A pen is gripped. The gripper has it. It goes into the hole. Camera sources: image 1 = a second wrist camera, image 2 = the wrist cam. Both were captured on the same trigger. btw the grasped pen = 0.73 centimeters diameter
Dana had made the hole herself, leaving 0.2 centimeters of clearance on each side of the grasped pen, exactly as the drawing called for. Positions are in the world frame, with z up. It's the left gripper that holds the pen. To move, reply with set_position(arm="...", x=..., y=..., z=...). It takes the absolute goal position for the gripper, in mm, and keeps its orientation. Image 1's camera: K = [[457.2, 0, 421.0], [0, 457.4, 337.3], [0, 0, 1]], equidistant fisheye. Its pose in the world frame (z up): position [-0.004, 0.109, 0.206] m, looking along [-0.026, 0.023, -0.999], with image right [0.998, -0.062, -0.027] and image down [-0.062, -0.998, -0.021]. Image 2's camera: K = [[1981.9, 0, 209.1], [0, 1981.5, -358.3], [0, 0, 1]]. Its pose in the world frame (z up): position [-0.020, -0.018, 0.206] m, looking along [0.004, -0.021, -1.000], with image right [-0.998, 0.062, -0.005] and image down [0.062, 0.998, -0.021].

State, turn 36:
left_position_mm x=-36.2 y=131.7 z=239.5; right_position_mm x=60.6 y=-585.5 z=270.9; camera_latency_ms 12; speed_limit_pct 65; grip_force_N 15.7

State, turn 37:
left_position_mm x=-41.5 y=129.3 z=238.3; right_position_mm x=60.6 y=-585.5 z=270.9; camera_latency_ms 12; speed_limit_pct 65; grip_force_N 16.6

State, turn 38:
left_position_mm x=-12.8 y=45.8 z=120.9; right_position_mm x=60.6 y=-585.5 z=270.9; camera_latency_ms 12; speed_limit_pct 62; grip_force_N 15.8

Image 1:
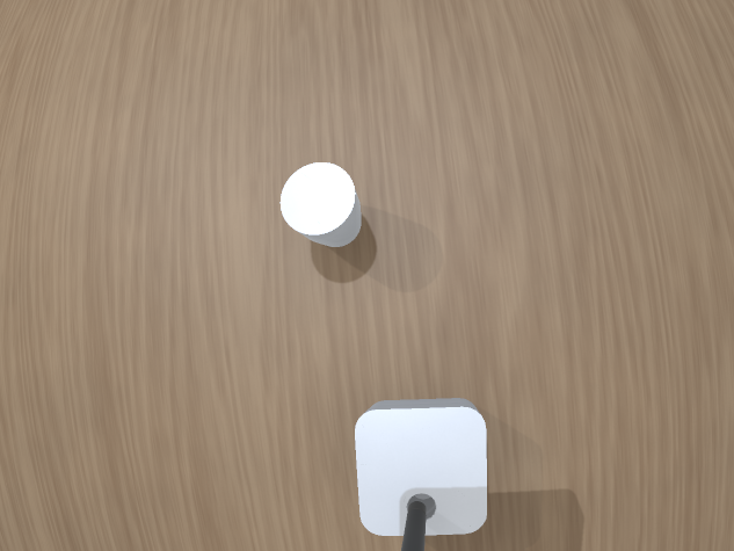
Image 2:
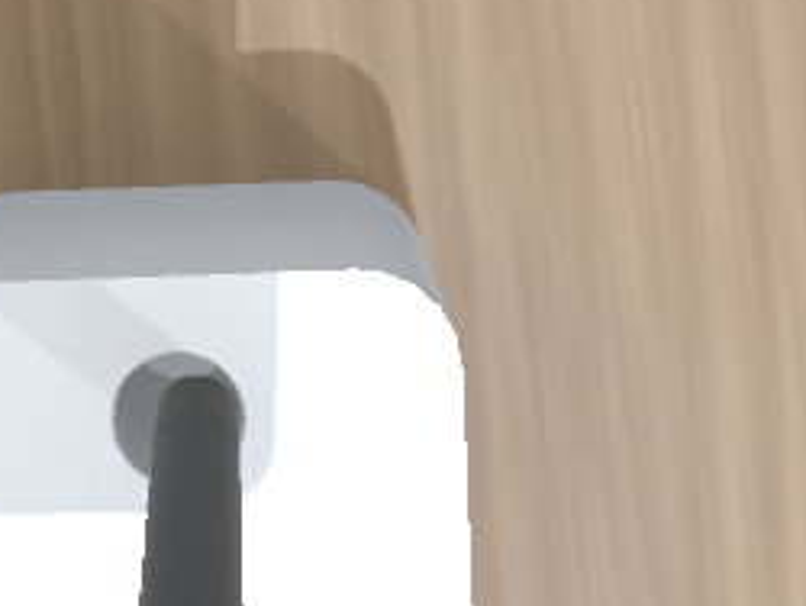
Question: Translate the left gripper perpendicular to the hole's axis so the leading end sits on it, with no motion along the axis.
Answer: set_position(arm="left", x=-11.1, y=46.4, z=120.9)

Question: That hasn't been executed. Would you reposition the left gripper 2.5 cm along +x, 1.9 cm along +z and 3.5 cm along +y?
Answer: set_position(arm="left", x=12.2, y=80.8, z=139.9)
